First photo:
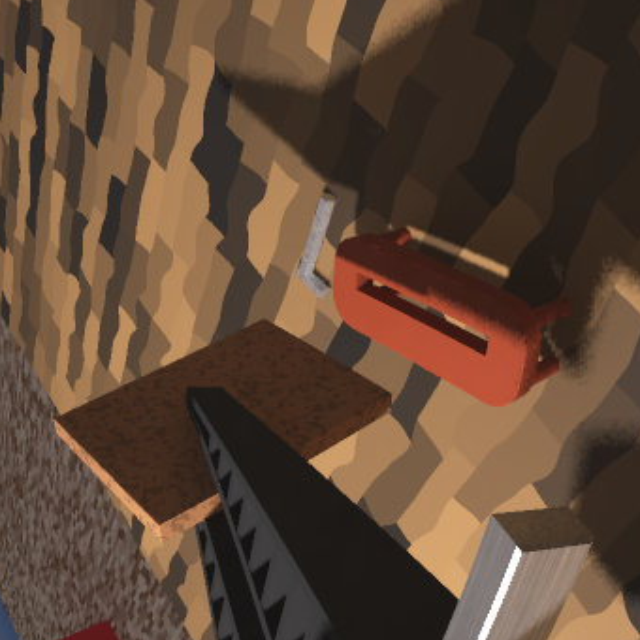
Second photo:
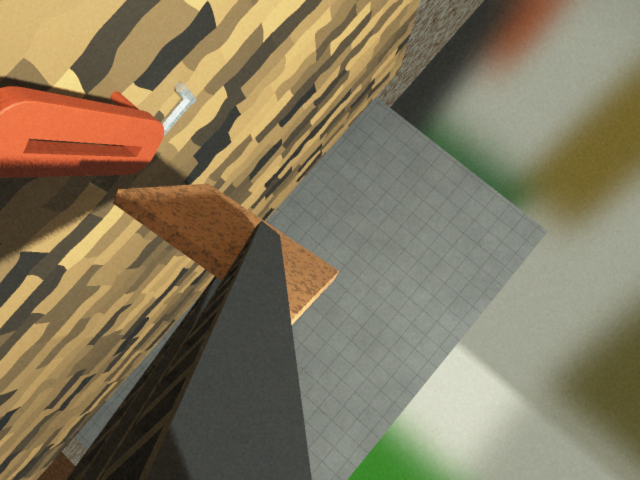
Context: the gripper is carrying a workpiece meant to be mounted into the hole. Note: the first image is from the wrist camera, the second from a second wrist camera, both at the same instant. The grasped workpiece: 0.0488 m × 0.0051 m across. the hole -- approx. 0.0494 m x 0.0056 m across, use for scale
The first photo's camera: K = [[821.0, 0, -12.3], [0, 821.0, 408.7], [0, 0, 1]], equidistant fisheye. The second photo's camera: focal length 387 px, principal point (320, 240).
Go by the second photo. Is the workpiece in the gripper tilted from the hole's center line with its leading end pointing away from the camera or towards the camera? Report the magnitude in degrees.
4° away
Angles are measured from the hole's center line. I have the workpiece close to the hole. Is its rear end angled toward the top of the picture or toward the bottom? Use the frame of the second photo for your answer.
Top
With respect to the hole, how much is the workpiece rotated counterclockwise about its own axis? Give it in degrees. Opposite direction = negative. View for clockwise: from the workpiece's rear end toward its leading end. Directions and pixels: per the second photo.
0
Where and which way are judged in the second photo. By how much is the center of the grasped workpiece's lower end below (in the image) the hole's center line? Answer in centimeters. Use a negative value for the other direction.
-0.7
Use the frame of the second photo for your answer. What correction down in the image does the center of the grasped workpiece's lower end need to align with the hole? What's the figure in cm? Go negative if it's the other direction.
0.7
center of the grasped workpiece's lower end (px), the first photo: (324, 360)
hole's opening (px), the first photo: (418, 311)
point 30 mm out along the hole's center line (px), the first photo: (342, 339)
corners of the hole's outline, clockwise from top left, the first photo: (357, 272), (489, 336), (485, 356), (356, 289)
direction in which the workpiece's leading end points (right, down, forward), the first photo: [0.89, -0.41, 0.19]
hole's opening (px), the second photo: (92, 149)
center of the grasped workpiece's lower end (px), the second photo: (167, 191)
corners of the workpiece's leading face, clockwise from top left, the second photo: (117, 189), (207, 183), (203, 193), (112, 203)
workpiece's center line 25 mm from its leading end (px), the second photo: (221, 228)
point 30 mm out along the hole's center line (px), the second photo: (148, 200)
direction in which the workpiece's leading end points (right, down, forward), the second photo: [-0.83, -0.54, 0.15]
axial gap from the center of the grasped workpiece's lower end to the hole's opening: 3.3 cm
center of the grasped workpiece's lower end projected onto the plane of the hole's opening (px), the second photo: (104, 135)
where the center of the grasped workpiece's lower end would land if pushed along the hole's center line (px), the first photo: (409, 328)
